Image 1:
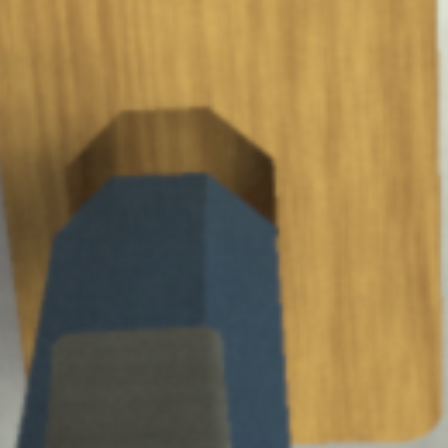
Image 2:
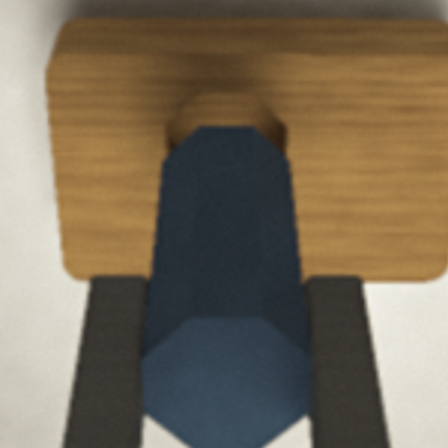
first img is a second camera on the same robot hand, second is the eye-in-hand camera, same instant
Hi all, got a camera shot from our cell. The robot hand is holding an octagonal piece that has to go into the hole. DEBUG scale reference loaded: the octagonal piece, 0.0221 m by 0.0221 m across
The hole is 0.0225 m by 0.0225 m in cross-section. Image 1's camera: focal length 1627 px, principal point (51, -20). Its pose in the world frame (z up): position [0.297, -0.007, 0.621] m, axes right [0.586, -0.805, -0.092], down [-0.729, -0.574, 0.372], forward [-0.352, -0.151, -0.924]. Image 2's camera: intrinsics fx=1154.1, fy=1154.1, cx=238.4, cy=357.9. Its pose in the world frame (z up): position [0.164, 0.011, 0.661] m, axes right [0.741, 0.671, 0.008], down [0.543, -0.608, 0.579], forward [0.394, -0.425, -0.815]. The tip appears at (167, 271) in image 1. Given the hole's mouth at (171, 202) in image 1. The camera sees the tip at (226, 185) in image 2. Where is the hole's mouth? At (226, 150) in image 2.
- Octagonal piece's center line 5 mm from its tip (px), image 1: (166, 299)
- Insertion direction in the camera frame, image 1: [0.09, -0.37, 0.92]
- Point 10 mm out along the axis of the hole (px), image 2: (226, 175)
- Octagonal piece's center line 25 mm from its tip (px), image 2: (226, 258)
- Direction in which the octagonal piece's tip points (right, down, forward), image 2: [-0.01, -0.58, 0.82]
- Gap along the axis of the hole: 14.0 mm
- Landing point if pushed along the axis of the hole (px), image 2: (226, 150)
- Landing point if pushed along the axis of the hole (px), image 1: (170, 202)

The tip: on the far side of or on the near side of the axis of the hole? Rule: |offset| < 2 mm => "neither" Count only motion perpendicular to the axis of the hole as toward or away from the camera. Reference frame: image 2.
neither
